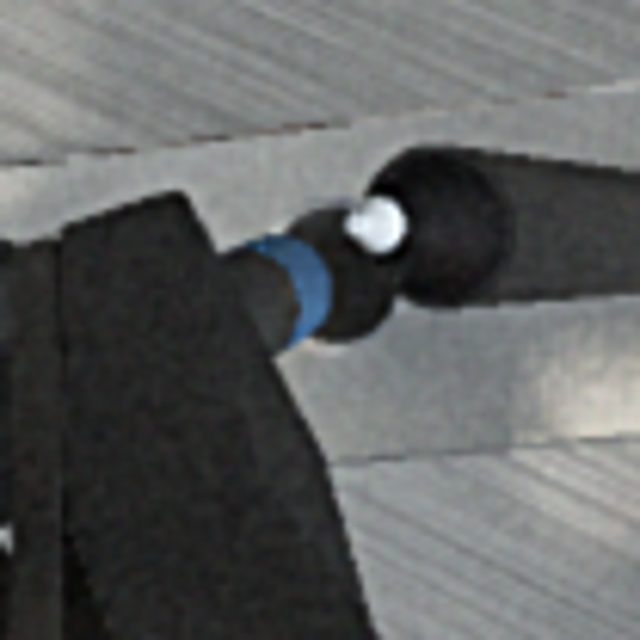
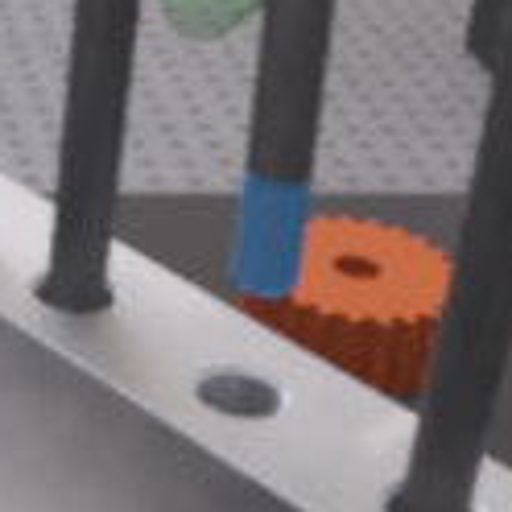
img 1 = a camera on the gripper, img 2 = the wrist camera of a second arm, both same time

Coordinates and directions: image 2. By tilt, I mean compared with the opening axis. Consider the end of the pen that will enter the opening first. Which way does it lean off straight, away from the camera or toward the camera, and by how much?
Toward the camera, 8°
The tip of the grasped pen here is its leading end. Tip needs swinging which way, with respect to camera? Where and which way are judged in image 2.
Away from the camera.
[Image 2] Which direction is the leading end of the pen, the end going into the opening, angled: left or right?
right
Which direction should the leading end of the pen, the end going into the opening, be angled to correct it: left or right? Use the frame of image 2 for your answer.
left
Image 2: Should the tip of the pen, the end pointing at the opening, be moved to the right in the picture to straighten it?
No
